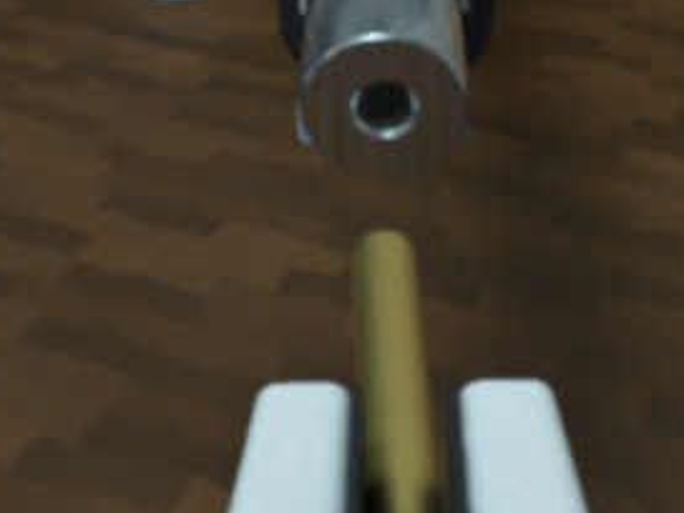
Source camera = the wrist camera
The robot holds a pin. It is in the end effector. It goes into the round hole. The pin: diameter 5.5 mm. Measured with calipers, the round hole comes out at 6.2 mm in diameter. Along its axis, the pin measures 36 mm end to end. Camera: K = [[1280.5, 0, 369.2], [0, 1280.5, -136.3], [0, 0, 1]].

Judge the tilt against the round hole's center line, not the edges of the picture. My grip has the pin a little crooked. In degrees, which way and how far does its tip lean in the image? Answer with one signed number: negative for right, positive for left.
3°
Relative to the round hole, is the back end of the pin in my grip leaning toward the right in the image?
Yes
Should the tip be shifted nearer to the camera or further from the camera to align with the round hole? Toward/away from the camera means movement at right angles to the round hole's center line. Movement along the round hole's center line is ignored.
Further
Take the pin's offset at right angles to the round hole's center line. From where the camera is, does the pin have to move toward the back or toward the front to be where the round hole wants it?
back
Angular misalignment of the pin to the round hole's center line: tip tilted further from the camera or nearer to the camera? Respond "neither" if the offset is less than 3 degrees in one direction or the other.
neither
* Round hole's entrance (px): (384, 109)
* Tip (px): (383, 256)
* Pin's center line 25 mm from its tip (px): (403, 498)
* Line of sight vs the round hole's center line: 34 degrees
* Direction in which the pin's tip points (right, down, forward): [-0.05, -0.39, 0.92]
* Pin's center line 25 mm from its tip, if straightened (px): (384, 498)
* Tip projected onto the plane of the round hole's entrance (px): (383, 86)
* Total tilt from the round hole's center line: 3 degrees
